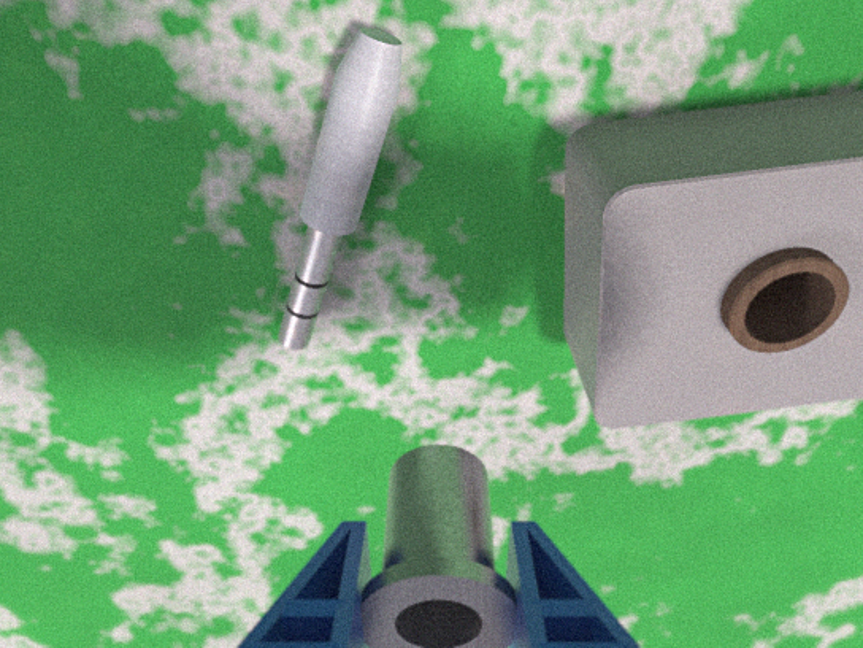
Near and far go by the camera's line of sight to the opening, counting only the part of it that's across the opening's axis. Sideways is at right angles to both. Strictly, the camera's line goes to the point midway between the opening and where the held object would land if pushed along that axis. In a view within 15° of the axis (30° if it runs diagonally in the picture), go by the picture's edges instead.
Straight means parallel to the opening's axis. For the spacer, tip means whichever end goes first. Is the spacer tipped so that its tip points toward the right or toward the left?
Its tip points toward the right.

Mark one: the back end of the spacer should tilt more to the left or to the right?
right

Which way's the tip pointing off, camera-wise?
Away from the camera.

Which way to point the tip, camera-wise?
Toward the camera.

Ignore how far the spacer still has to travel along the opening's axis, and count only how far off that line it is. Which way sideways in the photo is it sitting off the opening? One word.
left
